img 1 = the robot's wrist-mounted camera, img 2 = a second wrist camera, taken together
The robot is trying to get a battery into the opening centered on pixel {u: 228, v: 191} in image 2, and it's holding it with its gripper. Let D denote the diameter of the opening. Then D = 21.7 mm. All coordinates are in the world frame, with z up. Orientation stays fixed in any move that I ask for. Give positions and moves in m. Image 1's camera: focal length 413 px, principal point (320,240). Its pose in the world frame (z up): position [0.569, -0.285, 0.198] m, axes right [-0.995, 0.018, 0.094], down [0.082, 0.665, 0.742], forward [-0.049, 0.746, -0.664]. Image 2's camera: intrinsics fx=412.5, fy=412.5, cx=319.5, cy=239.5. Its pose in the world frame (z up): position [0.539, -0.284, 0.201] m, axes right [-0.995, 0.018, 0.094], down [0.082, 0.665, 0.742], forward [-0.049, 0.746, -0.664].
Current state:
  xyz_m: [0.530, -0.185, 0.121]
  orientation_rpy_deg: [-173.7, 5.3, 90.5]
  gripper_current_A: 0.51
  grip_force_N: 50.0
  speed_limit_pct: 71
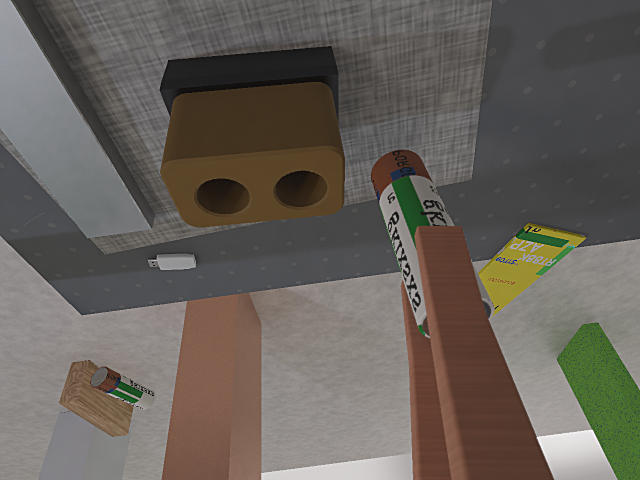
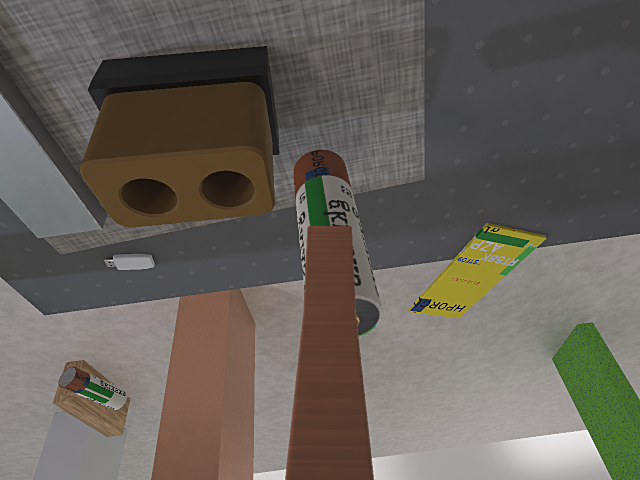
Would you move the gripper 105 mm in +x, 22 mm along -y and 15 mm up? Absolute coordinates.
[0.635, -0.207, 0.136]
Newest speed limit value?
71%
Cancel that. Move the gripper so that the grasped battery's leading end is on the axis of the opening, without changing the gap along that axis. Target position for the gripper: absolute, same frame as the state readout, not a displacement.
[0.568, -0.175, 0.120]
